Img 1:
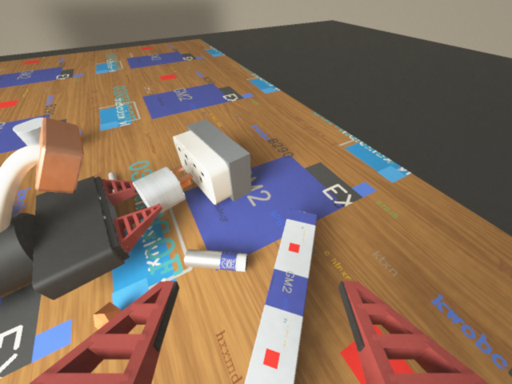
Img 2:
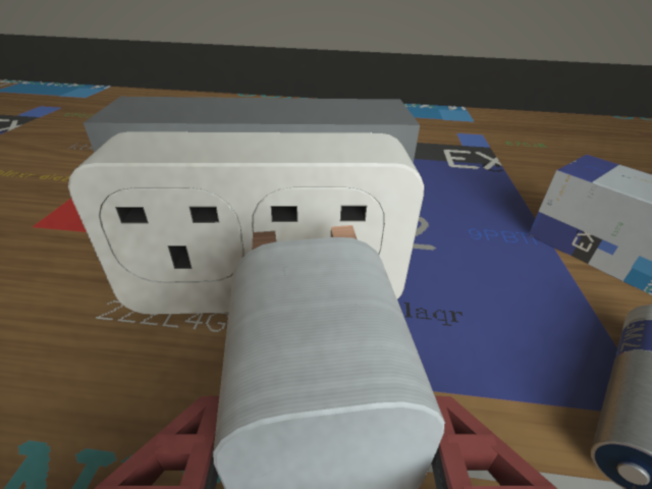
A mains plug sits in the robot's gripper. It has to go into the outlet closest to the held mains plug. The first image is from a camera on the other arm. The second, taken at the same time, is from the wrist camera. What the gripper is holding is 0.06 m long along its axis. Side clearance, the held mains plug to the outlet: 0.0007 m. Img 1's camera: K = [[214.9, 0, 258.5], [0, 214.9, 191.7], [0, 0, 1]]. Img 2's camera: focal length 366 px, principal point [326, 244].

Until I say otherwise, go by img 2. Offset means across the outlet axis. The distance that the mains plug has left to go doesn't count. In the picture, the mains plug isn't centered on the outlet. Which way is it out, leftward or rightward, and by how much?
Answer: Leftward, 5 mm
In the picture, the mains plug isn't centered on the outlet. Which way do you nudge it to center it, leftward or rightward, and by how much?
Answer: Rightward, 5 mm
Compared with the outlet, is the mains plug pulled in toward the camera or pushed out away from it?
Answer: Pulled in
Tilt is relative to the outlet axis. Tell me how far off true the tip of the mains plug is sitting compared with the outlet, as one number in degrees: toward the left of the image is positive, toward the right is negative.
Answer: 4°
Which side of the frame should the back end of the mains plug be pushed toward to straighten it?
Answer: Left
